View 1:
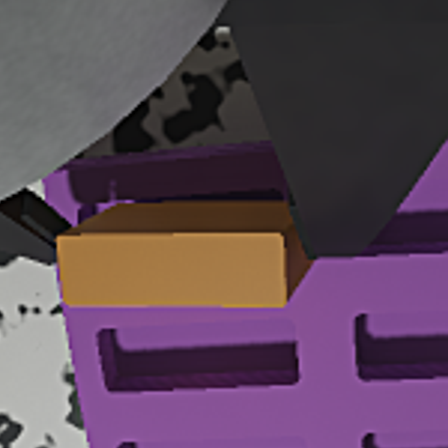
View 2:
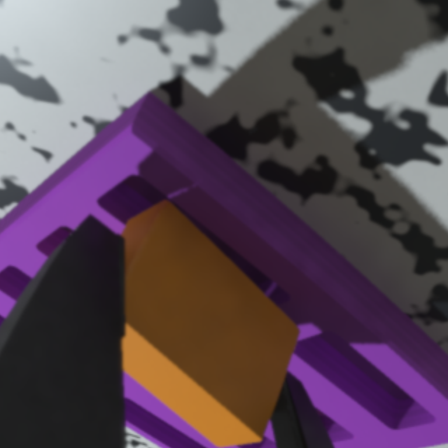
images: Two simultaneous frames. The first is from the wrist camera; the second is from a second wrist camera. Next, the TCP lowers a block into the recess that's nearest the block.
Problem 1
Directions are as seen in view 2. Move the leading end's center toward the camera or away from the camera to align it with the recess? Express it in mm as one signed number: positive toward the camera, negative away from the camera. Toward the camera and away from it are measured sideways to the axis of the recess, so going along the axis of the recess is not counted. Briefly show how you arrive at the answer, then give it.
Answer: View 2: leading end at [217, 277], recess at [196, 250]
View 1: leading end at [211, 233], recess at [180, 232]
Let g be the gap along the axis, d the offset away from view 2's camera, and s the offset to the right in view 2
s ≈ 6.1 mm
In view 2 it looks 3.7 mm out along the axis: 0.81 g + 0.59 d - 0.01 s = 3.7
In view 1 it looks 4.7 mm across the axis (down is positive): 0.99 d + 0.16 s = 4.7
Solving: g = 1.9 mm, d = 3.8 mm
Answer: 3.8
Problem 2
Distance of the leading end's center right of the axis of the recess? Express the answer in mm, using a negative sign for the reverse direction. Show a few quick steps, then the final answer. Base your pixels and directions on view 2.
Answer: Leading end at [217, 277], recess at [196, 250]
Gap along the axis ≈ 2.0 mm
Pushed straight in, it lands at [219, 270]
Its miss has a component of 28.5 px right
Scale that way ≈ 4.7 px/mm
Offset = 28.5 / 4.7 = 6.1 mm
Answer: 6.1
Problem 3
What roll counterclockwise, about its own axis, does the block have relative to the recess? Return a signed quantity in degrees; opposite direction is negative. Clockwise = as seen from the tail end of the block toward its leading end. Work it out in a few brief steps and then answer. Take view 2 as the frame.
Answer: Across its leading end, its midline runs from [145, 210] to [280, 338]
Matched to the recess, that would run from [142, 211] to [283, 337]
So it's rolled about 3° clockwise
Answer: -3
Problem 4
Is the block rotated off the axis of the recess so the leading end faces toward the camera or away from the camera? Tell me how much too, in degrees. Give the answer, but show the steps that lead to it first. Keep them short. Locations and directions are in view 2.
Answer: Leading end at [217, 277]
20 mm back along its center line: [184, 350]
If it were straight, that would be at [190, 355]
The difference has a component of 2.1 px toward the camera
At about 2.4 px/mm, that's 2.1 / 2.4 = 0.9 mm
Its tail end leans asin(0.9 / 20) = 3° that way, so its leading end points away from the camera
Answer: away, 3°
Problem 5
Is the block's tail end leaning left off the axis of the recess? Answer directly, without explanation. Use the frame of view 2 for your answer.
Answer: yes
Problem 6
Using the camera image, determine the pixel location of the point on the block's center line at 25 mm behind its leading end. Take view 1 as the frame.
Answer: [173, 264]
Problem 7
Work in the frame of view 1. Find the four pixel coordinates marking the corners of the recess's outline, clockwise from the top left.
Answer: [75, 205], [282, 188], [289, 260], [86, 275]
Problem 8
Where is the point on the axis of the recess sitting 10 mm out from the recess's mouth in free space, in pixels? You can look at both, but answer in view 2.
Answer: [182, 287]
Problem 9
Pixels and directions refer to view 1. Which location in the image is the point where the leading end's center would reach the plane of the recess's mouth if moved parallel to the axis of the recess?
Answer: [213, 231]
